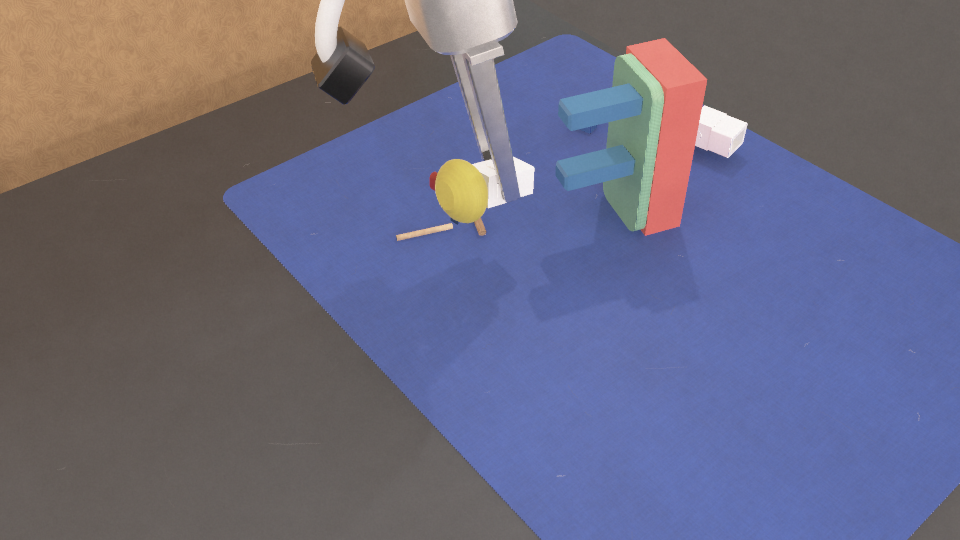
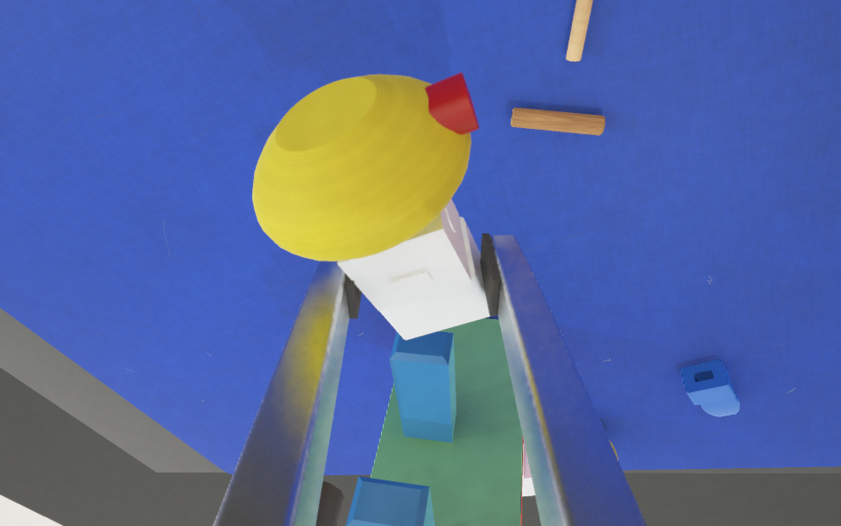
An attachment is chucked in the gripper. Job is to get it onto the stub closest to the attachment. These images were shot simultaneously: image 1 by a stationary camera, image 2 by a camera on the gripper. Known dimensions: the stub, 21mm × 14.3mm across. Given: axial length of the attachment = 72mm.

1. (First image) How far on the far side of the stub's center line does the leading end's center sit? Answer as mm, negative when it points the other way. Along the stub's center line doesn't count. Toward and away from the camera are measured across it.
5.0
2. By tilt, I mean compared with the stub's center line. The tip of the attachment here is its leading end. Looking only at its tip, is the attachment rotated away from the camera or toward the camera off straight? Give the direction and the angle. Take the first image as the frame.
Away from the camera, 20°
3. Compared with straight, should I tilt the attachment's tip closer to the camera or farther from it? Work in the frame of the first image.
Closer to the camera.
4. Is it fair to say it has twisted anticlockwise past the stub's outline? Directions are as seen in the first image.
Yes
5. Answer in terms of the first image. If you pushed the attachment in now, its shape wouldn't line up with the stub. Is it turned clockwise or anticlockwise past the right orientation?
It's turned anticlockwise past it.
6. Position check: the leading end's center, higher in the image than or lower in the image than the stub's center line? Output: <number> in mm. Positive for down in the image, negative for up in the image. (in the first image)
-8.6
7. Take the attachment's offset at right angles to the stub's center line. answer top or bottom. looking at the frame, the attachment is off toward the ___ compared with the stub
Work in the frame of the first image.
top
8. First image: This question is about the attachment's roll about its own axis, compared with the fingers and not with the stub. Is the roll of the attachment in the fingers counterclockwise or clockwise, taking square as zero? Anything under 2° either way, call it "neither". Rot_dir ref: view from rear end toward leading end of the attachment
Counterclockwise
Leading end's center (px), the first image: [521, 174]
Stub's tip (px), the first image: [559, 176]
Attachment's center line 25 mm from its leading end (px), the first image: [496, 181]
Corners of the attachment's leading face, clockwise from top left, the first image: [510, 155], [534, 166], [533, 194], [509, 181]
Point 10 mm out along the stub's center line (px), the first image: [547, 179]
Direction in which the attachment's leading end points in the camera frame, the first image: [0.80, -0.27, 0.53]
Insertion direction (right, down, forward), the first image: [0.94, -0.25, 0.22]
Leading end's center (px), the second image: [443, 297]
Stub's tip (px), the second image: [421, 342]
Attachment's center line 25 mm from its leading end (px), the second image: [413, 250]
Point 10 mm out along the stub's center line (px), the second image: [419, 324]
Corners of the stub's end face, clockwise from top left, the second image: [401, 329], [447, 333], [443, 356], [395, 351]
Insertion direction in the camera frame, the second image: [0.07, 0.73, 0.68]
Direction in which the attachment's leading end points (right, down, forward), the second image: [0.36, 0.56, 0.74]
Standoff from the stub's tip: 27.8 mm
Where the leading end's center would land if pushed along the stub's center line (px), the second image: [446, 352]
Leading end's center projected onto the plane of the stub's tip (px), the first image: [555, 166]
